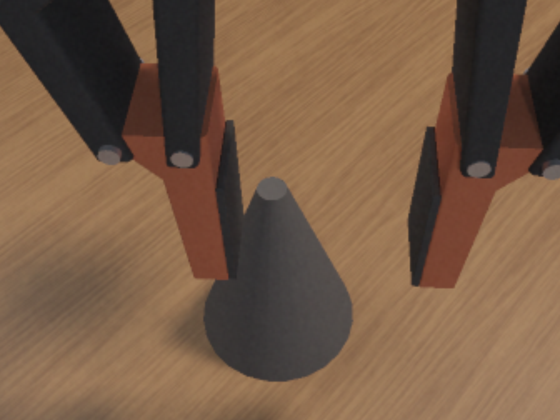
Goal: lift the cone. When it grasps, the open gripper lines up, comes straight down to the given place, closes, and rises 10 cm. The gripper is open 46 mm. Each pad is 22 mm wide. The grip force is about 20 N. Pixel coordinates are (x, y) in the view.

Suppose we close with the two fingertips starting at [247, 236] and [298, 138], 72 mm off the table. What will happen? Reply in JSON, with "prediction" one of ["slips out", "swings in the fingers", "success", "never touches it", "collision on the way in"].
{"prediction": "success"}
